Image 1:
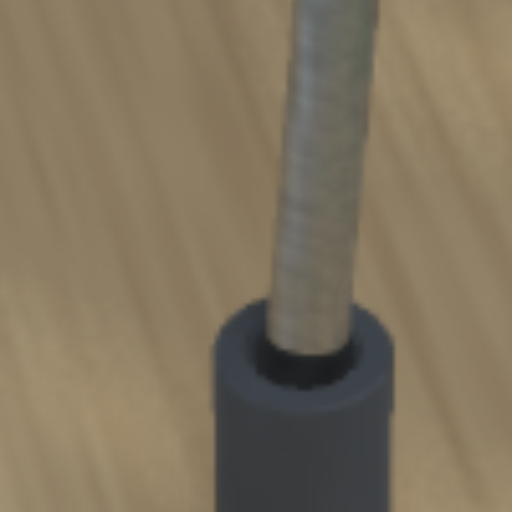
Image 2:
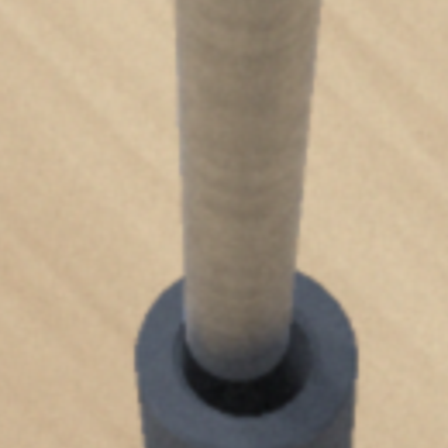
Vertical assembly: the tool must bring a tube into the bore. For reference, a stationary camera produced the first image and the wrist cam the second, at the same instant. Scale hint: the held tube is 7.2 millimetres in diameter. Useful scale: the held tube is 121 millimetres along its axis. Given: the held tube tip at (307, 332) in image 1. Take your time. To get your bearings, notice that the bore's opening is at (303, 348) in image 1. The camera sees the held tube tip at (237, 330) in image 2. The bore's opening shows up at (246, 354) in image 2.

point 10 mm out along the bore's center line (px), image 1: (304, 263)
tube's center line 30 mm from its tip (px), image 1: (333, 30)
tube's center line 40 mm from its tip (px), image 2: (245, 69)
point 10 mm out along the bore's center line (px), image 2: (244, 276)
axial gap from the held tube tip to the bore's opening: 3 mm
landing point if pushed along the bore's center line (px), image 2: (238, 348)
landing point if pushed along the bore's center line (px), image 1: (307, 353)
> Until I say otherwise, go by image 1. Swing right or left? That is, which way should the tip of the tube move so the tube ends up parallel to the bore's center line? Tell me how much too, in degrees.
right, 4°
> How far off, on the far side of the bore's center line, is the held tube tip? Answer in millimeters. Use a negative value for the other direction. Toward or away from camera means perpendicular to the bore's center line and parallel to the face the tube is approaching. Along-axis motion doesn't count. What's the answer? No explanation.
-1
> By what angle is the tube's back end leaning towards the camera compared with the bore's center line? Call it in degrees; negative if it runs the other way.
-11
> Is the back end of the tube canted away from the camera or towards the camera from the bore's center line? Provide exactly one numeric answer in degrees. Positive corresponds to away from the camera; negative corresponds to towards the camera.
11
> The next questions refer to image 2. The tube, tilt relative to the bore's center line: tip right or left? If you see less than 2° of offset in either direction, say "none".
none
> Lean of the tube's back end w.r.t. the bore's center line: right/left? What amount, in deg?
right, 1°
